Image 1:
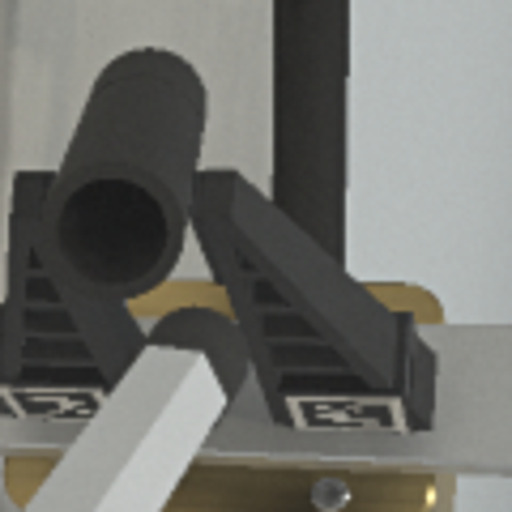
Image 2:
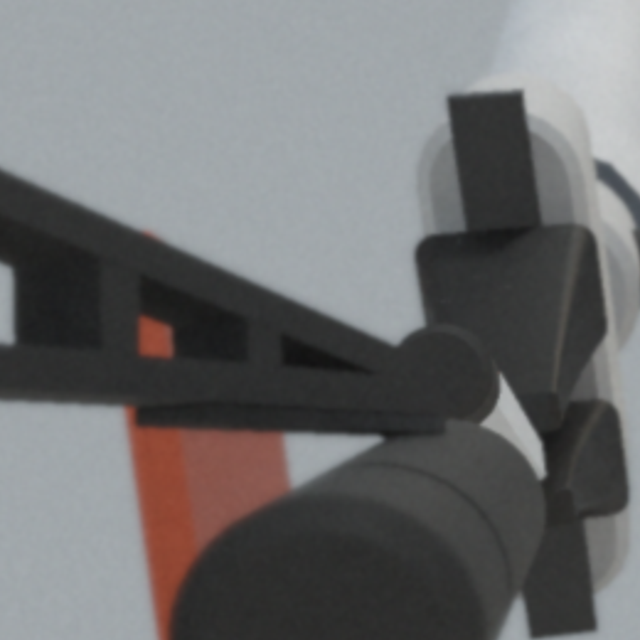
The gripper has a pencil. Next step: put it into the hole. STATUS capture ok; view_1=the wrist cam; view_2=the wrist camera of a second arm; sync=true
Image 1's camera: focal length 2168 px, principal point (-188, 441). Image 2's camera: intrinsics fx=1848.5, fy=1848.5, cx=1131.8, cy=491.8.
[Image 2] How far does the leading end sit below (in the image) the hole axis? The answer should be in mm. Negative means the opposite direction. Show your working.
Leading end at (439, 371), hole at (448, 512)
Gap along the axis ≈ 30.1 mm
Pushed straight in, it lands at (400, 386)
Its miss has a component of 126.8 px toward the top of the picture
Scale that way ≈ 12.09 px/mm
Offset = 126.8 / 12.09 = 10.5 mm
Final answer: -10.5

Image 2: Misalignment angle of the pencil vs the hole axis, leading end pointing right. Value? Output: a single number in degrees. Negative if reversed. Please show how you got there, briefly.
Leading end at (439, 371)
30 mm back along its center line: (469, 408)
If it were straight, that would be at (468, 361)
The difference has a component of 0.1 px left
At about 9.34 px/mm, that's 0.1 / 9.34 = 0.0 mm
Its rear end leans asin(0.0 / 30) = 0° that way
Final answer: 0

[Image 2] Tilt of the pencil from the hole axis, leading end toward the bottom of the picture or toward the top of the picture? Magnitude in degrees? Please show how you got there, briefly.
Leading end at (439, 371)
30 mm back along its center line: (469, 408)
If it were straight, that would be at (468, 361)
The difference has a component of 47.2 px toward the bottom of the picture
At about 8.84 px/mm, that's 47.2 / 8.84 = 5.3 mm
Its rear end leans asin(5.3 / 30) = 10° that way, so its leading end points toward the top of the picture
Final answer: 10° up
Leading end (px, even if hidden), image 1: (200, 352)
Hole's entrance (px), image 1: (111, 232)
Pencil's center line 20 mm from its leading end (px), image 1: (147, 429)
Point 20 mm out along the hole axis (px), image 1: (95, 288)
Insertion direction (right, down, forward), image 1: [0.21, -0.37, 0.91]
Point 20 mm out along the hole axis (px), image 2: (470, 488)
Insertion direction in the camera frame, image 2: [0.25, 0.10, -0.96]
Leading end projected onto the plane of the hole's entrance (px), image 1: (212, 259)

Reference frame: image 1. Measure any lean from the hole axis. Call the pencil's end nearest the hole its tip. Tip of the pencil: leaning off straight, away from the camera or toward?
Toward

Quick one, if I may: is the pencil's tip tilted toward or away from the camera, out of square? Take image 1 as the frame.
Toward

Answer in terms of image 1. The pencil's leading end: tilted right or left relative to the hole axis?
Right

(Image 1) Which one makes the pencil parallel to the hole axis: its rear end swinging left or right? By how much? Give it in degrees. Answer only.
10° right
